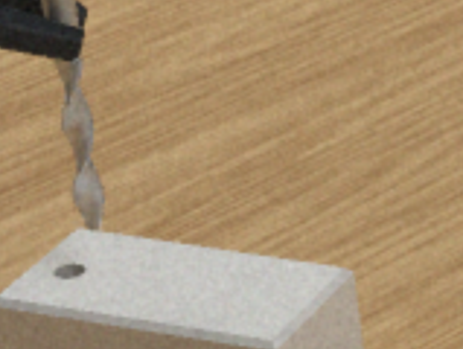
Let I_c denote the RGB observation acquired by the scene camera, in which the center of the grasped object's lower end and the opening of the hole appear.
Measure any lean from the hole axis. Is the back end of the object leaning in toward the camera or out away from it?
toward

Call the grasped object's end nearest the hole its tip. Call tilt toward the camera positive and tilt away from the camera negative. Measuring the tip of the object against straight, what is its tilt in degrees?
-5°

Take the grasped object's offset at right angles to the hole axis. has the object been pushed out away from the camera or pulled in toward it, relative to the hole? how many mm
pulled in toward the camera, 3.7 mm

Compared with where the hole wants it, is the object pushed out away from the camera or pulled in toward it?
Pulled in

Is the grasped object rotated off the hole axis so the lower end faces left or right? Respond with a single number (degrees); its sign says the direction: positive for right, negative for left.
-2

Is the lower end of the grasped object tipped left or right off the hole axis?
Left

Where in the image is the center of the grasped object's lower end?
(92, 224)

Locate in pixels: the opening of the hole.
(69, 271)

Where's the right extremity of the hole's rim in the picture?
(85, 268)

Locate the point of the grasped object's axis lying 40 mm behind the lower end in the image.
(64, 39)

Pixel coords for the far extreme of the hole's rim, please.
(68, 264)

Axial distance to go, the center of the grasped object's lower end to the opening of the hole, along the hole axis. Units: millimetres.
11.3 mm

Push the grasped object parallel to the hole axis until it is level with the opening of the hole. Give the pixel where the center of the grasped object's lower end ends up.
(101, 275)

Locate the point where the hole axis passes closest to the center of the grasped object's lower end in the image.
(59, 220)
